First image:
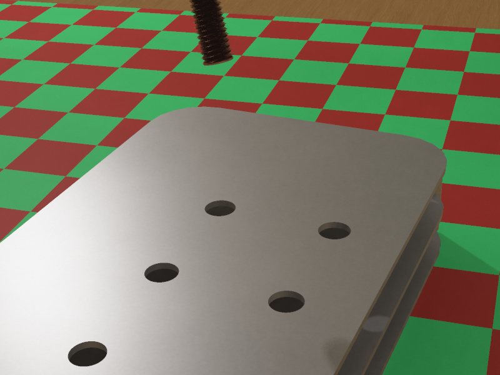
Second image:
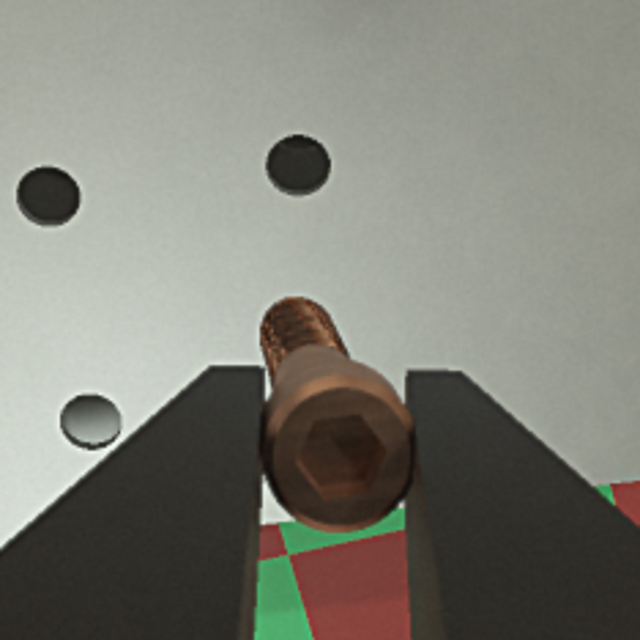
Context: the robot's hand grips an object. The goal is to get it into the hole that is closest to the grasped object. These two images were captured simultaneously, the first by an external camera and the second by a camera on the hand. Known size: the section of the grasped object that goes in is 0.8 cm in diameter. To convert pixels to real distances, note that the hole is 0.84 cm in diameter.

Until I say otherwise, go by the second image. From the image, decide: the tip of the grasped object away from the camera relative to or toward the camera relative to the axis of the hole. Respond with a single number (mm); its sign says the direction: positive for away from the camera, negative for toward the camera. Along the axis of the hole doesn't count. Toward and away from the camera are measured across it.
2.0
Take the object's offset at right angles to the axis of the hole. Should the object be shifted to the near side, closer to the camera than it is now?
Yes
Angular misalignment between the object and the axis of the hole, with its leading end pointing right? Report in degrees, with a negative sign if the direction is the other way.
-5
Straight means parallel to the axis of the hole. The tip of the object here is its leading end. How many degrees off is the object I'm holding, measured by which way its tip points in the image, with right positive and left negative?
-5°
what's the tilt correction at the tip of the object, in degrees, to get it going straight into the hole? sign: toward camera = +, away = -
+15°
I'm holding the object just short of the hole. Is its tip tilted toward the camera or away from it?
Away from the camera.
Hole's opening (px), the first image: (220, 208)
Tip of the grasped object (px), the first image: (218, 61)
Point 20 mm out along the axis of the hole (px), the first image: (215, 141)
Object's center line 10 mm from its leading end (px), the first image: (209, 21)
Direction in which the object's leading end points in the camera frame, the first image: [0.21, 0.94, 0.28]
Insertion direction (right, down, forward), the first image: [0.05, 0.87, 0.49]
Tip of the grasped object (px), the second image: (296, 333)
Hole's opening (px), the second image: (298, 165)
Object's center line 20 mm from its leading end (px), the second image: (312, 377)
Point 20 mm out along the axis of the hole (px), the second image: (295, 229)
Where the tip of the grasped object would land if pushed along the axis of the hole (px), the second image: (302, 180)
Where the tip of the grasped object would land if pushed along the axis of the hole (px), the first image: (227, 209)
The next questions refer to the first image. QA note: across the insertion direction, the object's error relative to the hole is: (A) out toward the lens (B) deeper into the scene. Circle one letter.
A
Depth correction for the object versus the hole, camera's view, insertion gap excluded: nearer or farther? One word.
farther
